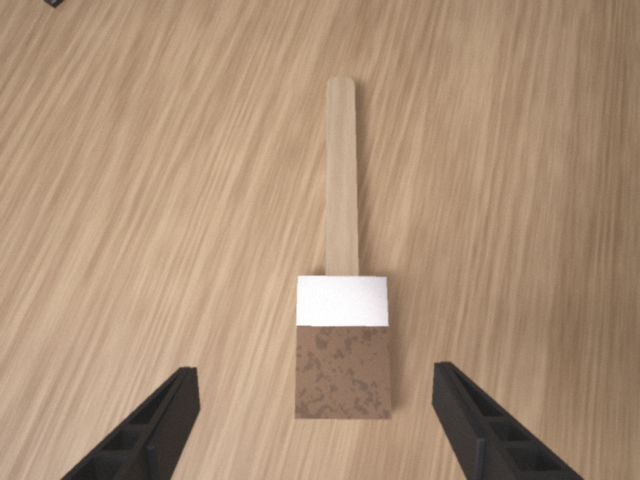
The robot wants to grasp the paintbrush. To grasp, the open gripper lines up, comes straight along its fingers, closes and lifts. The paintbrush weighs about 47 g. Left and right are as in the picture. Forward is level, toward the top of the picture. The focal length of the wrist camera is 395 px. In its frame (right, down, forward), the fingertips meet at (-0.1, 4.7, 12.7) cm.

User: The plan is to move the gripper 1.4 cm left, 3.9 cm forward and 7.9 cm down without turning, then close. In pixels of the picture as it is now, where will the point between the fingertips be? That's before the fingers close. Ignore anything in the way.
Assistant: (290, 299)

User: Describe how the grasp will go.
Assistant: A finger hits the paintbrush on the way in.

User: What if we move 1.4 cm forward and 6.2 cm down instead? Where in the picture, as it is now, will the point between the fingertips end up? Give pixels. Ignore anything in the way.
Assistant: (316, 345)

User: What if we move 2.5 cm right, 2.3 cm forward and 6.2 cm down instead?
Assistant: (367, 327)

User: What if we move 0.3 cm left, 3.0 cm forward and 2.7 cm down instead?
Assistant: (308, 304)

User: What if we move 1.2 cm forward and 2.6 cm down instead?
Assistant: (315, 350)

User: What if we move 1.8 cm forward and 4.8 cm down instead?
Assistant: (316, 335)

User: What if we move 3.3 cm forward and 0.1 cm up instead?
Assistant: (316, 284)

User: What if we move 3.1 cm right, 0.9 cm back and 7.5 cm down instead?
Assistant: (379, 395)
